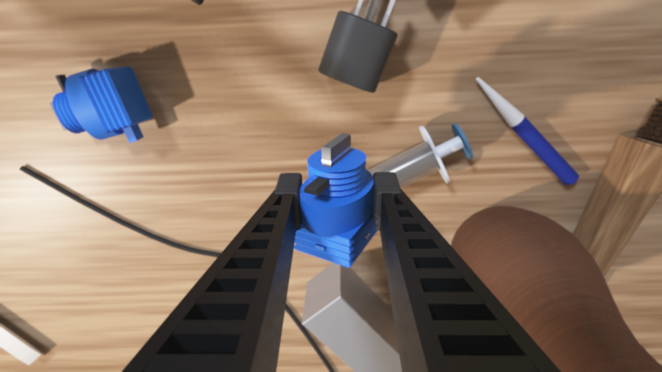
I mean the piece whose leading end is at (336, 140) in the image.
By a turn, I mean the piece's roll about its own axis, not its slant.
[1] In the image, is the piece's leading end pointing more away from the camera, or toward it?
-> toward

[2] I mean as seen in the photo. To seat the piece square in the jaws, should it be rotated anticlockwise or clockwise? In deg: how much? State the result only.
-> anticlockwise, 27.8°

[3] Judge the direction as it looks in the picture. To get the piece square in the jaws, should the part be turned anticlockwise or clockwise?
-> anticlockwise

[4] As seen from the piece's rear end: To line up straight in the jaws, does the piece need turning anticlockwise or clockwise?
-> clockwise
